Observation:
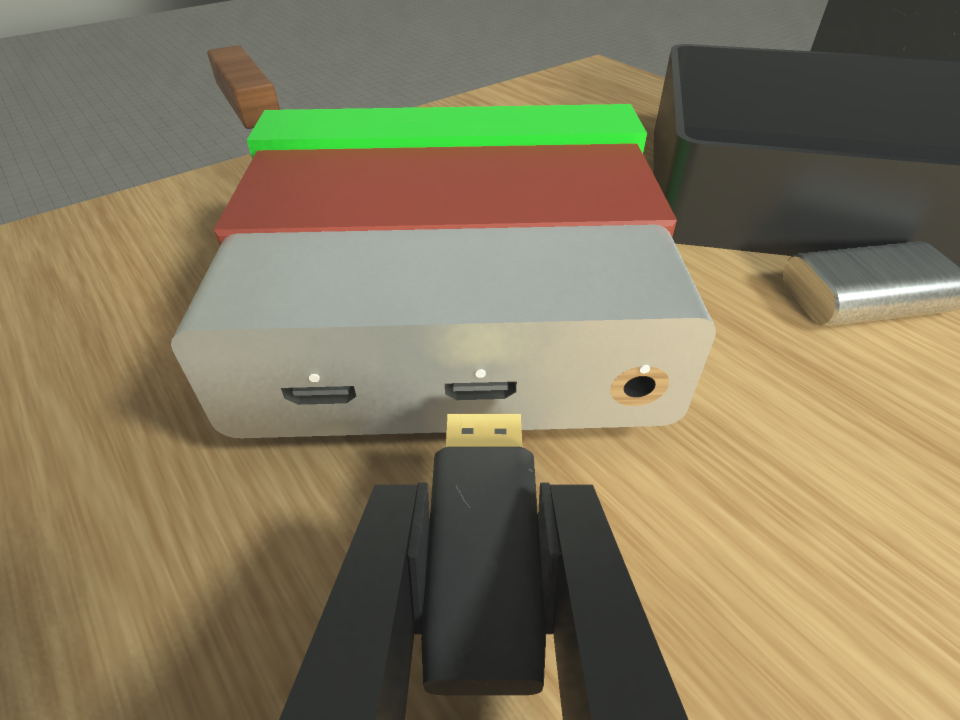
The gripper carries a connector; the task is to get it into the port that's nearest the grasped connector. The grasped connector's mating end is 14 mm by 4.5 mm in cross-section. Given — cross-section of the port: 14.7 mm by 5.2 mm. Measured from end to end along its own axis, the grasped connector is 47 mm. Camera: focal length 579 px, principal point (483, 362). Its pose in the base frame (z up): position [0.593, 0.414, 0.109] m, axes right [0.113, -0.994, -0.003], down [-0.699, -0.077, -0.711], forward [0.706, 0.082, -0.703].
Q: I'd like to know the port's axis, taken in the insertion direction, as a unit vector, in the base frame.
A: [0.99, 0.15, 0.00]
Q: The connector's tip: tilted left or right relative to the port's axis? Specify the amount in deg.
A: Right, 2°
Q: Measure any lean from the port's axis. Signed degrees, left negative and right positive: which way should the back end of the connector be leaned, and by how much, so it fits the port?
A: +2°
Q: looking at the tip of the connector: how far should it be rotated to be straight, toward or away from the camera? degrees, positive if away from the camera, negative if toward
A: +2°
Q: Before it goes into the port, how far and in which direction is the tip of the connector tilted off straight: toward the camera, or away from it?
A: 2° toward the camera
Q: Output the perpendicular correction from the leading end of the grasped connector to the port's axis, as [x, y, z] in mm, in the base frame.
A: [-0.1, 0.4, -0.8]
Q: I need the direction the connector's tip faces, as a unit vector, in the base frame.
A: [0.99, 0.11, 0.04]
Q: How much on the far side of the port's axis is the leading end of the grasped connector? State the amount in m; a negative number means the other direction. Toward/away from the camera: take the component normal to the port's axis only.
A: -0.001
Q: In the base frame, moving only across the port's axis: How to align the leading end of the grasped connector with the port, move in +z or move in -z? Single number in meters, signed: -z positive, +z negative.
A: 0.001
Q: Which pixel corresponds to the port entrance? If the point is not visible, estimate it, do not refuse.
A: (480, 391)
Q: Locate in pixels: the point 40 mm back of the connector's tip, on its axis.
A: (483, 637)
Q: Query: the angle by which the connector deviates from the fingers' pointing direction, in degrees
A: 20°
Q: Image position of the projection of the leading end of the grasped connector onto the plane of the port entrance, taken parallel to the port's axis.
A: (482, 388)
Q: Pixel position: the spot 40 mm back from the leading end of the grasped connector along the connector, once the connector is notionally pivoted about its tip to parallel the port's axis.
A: (493, 632)
